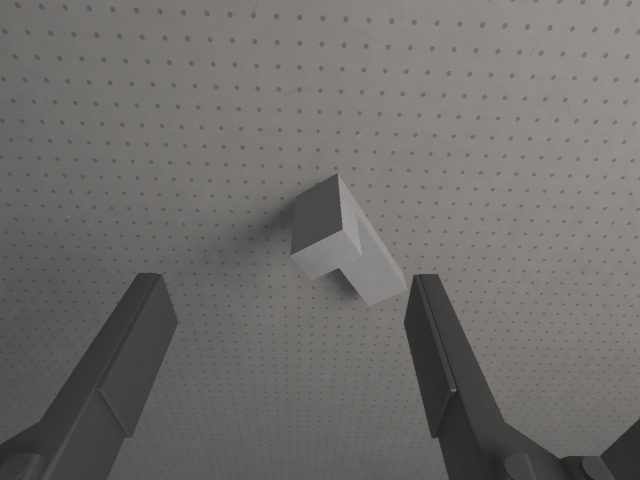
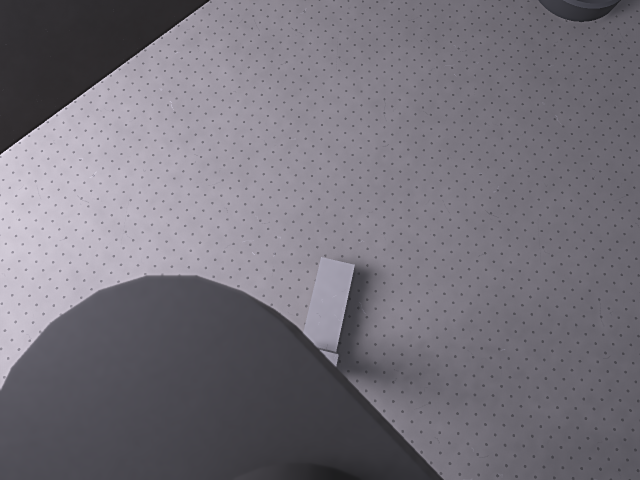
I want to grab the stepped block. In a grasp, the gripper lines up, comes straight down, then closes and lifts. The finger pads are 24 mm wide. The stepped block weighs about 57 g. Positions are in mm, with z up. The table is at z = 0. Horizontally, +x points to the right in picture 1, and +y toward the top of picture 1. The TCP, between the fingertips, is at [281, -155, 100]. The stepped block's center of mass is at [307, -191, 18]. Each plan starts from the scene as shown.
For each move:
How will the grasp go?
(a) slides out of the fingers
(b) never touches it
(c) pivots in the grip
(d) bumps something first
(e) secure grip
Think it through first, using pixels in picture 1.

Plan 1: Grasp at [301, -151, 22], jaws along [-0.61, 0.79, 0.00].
Open fingertips: [286, 121] and [380, 235]
Their height above the table: 22 mm
Way in: clear.
The fingers overlap it by 35 mm from their tips.
Width at the pads: 18 mm
Once gripped, the pads press on it head-on.
Weight: about 57 g
Center of mass: [346, 241], 26 mm horizontally from the middle of where it's gripped
The pads can hold that.
Answer: e

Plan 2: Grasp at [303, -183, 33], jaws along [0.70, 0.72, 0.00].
Open fingertips: [291, 286] and [401, 199]
Their height above the table: 33 mm
Way in: clear.
The fingers overlap it by 24 mm from their tips.
Width at the pads: 29 mm
Once gripped, the pads press on it about 5° from head-on.
Weight: about 57 g
Center of mass: [346, 241], 16 mm horizontally from the middle of where it's gripped
The pads can hold that.
Answer: e
